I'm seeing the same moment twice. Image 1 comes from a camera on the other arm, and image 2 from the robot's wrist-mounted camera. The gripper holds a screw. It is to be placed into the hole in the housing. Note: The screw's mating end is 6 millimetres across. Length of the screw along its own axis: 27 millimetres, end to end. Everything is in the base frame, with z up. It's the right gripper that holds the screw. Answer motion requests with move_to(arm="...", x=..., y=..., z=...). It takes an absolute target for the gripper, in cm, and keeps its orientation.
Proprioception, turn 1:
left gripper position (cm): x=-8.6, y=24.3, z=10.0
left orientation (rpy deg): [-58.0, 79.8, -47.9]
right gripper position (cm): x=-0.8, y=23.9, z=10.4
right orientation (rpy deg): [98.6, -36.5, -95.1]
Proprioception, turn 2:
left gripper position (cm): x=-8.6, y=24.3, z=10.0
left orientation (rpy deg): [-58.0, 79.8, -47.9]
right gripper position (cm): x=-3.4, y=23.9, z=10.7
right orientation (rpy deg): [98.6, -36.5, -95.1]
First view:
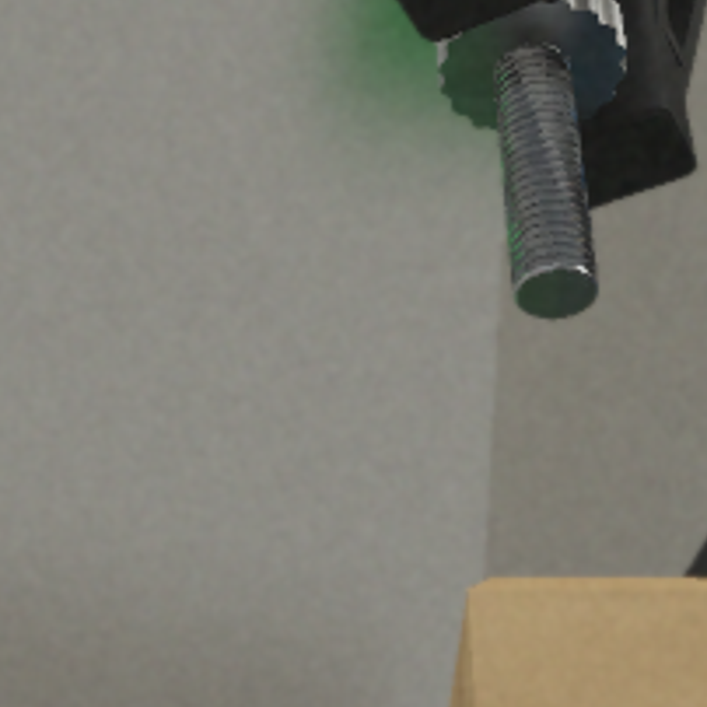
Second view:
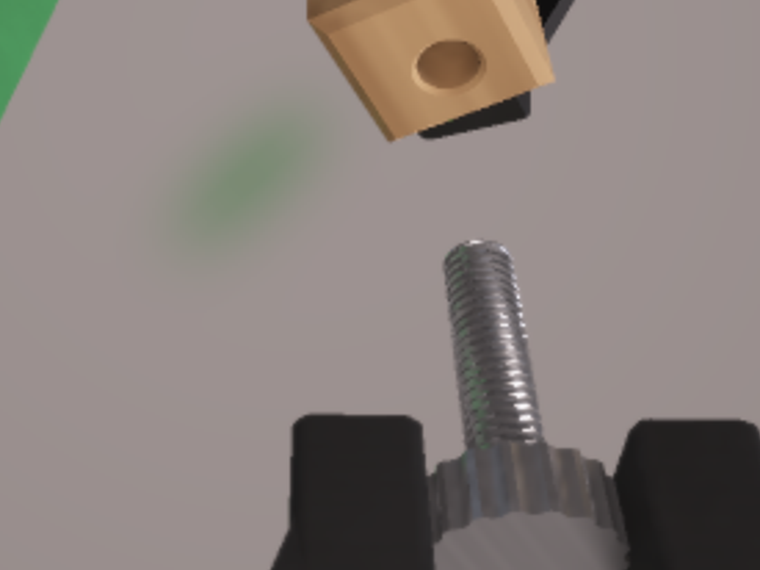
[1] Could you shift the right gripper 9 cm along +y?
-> move_to(arm="right", x=-3.4, y=32.9, z=10.7)
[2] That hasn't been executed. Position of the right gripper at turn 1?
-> x=-0.8, y=23.9, z=10.4
